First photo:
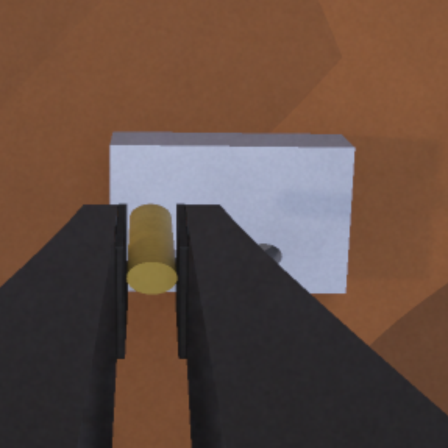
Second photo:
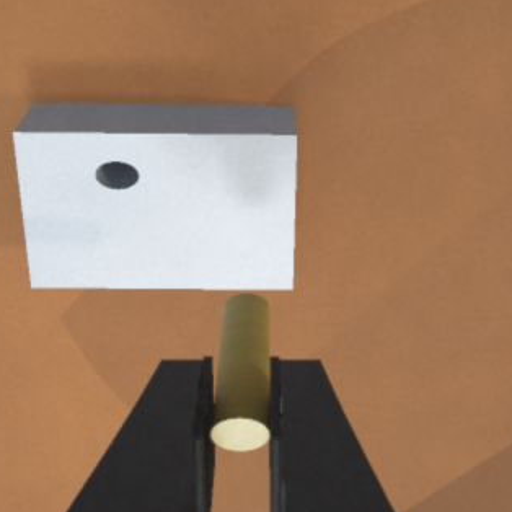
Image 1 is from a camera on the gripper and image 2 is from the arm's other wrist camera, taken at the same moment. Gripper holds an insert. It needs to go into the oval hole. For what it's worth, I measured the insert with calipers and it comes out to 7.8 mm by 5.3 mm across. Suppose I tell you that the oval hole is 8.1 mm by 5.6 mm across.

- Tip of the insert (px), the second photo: (246, 307)
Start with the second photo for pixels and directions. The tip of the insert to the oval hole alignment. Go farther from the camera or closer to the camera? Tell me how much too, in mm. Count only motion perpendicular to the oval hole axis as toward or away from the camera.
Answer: 9.2 mm closer
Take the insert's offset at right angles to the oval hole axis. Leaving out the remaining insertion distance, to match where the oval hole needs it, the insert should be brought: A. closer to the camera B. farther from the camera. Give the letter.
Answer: A
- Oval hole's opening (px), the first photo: (263, 256)
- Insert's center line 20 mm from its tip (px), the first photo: (151, 249)
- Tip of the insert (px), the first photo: (150, 217)
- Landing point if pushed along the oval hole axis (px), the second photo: (248, 245)
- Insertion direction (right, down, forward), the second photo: [0.00, -0.45, 0.89]
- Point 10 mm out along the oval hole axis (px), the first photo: (268, 270)
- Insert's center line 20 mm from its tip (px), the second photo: (243, 373)
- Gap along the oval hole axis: 22.8 mm
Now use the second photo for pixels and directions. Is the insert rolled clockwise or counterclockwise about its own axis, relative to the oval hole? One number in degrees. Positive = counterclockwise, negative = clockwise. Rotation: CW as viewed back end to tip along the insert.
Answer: 1
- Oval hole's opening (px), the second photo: (117, 175)
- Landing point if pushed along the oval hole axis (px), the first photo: (150, 190)
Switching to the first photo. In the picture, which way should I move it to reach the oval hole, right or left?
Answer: right
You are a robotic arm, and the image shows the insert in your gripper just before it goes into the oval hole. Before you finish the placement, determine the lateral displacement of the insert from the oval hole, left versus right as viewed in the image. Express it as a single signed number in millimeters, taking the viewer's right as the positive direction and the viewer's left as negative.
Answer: -20.5 mm
